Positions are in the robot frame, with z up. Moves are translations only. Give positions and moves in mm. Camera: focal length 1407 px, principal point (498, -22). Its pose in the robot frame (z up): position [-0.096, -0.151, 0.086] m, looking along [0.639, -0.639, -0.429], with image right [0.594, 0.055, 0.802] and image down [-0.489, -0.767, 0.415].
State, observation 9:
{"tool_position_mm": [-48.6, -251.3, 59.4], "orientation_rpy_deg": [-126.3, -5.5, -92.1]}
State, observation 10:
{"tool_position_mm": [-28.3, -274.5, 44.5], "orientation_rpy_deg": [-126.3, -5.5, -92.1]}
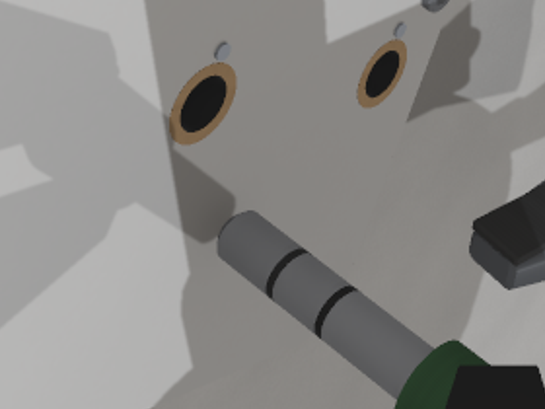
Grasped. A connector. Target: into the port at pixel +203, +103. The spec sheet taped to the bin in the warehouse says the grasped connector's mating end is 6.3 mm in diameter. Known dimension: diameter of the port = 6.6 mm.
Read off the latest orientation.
[-126.3, -5.5, -92.1]
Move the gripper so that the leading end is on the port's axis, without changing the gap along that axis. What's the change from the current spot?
[-0.7, 19.4, 0.0]
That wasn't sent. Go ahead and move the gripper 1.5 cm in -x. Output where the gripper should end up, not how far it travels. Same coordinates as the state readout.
[-43.3, -274.5, 44.5]
